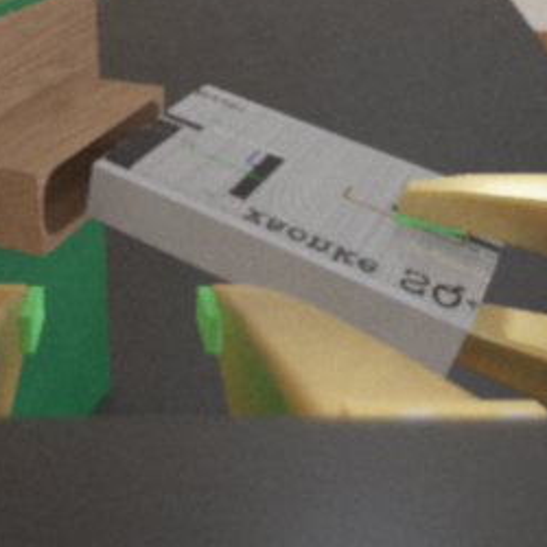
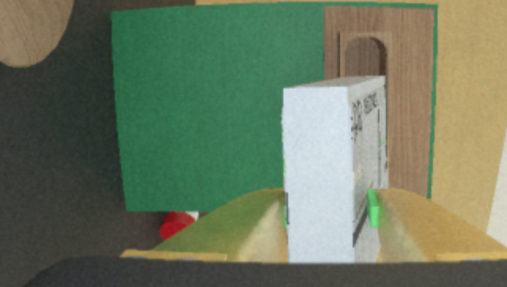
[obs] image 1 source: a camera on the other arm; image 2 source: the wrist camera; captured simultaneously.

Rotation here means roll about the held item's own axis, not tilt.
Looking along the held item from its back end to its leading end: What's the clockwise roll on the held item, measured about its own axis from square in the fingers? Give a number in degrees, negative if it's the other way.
-1.6
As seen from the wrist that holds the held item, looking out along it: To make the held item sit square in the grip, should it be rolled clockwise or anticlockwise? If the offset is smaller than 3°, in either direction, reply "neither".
neither
